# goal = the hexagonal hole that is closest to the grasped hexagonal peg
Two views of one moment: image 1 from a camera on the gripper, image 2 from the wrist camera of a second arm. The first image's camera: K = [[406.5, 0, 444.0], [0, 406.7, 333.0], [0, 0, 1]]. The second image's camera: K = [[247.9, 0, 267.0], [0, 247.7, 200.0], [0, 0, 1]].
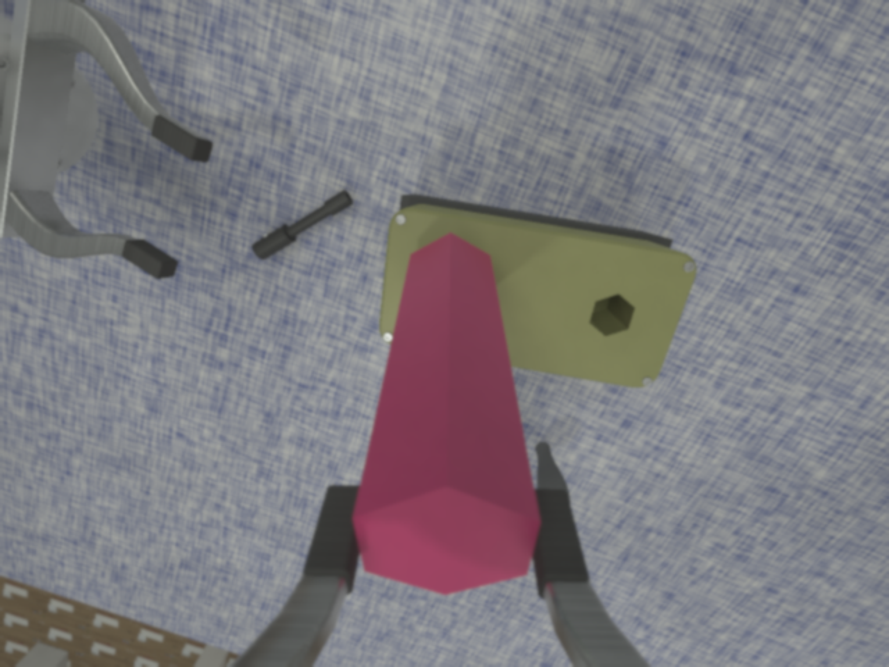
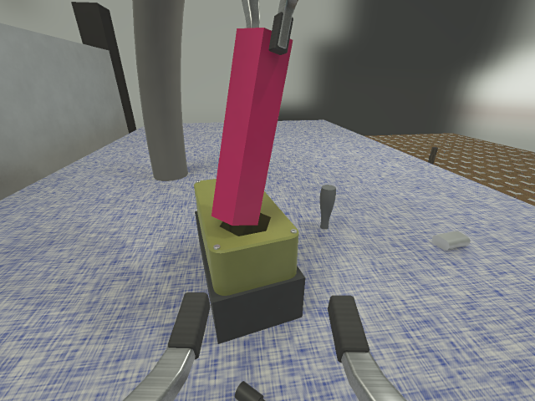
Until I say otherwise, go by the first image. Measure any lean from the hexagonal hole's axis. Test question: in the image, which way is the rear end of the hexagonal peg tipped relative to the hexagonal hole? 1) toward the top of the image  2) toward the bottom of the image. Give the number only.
2
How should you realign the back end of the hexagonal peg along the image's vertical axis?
Tilt it up
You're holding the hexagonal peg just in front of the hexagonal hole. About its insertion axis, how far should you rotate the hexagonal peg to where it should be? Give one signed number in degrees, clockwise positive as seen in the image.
+8°
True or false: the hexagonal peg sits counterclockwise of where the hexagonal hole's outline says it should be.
True.
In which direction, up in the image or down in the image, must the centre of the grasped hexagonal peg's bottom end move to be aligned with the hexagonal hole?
down
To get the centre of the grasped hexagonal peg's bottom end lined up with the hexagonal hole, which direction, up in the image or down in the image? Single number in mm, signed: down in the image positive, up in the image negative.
7.4
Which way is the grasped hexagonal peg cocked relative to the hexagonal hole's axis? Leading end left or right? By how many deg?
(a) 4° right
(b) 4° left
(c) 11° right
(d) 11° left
b
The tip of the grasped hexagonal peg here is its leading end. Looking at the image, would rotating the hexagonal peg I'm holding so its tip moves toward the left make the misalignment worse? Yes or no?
Yes
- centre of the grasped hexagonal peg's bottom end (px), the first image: (450, 275)
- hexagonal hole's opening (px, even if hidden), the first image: (450, 288)
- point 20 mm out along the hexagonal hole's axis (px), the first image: (446, 299)
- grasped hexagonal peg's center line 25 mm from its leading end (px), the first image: (449, 303)
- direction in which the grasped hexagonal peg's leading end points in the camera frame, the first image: [0.02, -0.56, 0.83]
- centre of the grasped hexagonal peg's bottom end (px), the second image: (236, 216)
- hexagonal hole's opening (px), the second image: (246, 221)
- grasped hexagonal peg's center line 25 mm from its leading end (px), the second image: (241, 184)
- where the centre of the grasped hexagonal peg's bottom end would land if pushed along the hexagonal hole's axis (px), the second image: (237, 223)
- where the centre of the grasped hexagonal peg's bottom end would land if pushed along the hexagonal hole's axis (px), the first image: (451, 272)
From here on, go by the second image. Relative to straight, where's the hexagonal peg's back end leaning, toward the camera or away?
It's leaning away from the camera.
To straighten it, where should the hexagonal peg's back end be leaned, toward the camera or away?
It should be leaned toward the camera.
